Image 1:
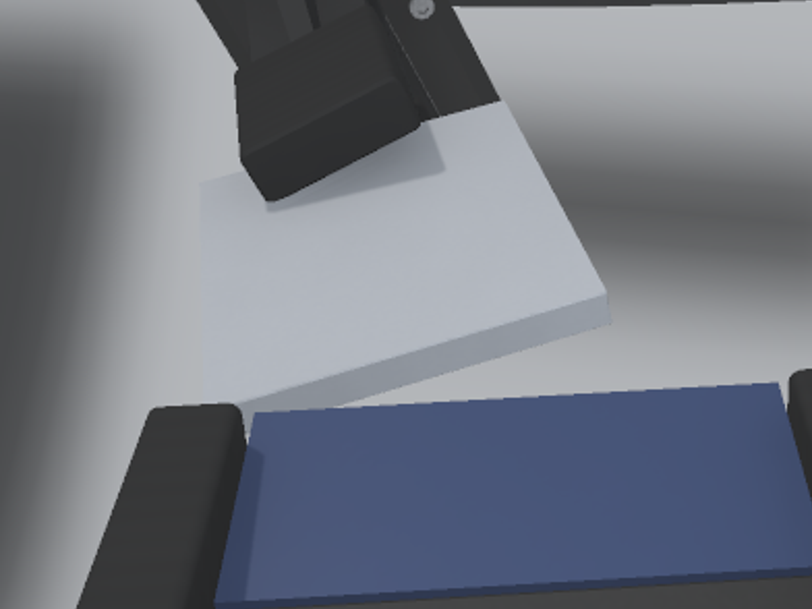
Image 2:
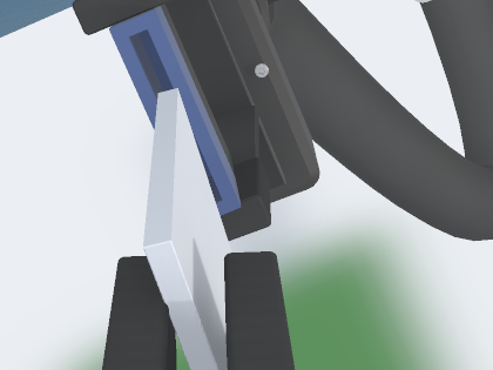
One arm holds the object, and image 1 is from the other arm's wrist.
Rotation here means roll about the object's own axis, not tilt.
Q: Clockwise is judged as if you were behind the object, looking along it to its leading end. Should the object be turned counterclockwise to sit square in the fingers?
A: No
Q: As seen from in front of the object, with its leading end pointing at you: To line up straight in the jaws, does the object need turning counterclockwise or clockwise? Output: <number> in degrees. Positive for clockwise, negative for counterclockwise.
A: -14
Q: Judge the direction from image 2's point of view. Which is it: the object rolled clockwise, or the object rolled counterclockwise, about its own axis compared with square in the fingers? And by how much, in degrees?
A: 14° counterclockwise
